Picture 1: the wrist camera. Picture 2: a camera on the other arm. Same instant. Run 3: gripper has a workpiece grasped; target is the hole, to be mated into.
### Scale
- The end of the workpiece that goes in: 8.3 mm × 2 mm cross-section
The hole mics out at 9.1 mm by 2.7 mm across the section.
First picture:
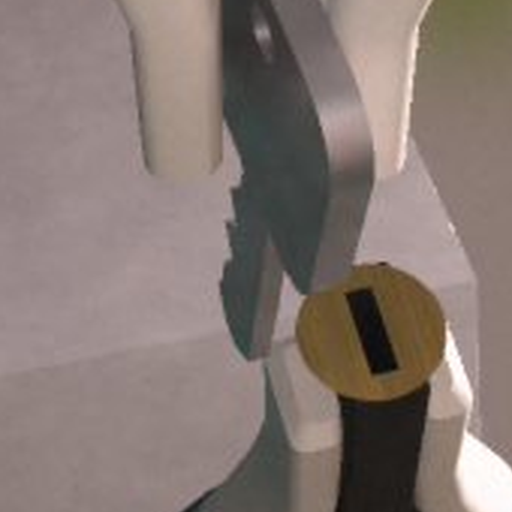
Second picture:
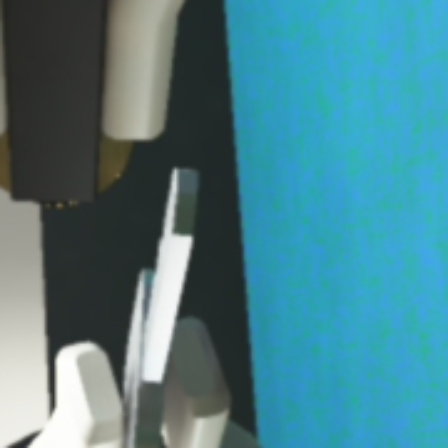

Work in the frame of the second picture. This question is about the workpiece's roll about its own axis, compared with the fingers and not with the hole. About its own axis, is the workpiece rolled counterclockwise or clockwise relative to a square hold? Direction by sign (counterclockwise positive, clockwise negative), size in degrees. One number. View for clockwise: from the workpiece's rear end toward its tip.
+19.7
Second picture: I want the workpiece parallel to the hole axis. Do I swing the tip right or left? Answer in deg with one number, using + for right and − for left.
-2.3
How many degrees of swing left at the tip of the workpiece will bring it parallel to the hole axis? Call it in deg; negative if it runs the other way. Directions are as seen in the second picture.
+2.3
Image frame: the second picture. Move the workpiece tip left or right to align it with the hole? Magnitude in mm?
left, 13 mm
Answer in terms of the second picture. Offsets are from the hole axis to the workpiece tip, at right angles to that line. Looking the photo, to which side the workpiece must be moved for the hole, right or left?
Left
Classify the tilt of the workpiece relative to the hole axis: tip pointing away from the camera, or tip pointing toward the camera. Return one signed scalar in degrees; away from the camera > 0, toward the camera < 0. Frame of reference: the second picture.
+5.6
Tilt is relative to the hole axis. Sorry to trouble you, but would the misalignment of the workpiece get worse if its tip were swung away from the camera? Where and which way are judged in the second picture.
Yes
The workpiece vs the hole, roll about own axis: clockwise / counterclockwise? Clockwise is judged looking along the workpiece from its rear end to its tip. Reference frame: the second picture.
counterclockwise
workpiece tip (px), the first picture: (240, 330)
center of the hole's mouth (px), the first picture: (371, 330)
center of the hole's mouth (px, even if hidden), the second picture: (53, 136)
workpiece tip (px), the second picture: (187, 182)
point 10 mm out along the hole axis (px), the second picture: (53, 190)
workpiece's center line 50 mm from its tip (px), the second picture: (137, 422)
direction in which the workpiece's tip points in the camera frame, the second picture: [0.05, -0.63, -0.77]
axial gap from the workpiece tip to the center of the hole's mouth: 8 mm
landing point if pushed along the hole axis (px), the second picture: (193, 140)
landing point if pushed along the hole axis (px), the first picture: (242, 367)
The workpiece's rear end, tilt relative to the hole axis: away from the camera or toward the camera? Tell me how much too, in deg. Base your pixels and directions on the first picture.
toward, 4.3°
